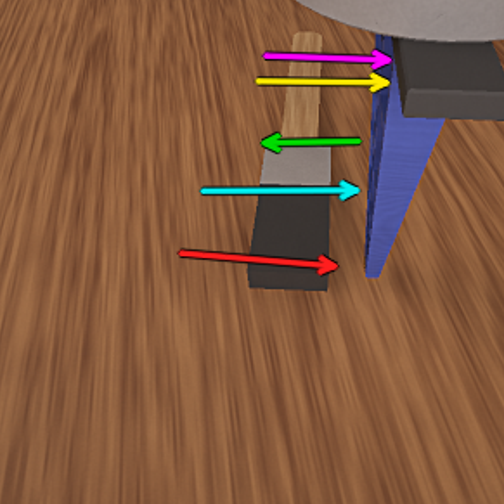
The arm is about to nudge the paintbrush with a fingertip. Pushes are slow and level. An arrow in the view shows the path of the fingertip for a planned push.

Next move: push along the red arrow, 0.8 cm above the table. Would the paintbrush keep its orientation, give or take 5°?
No.
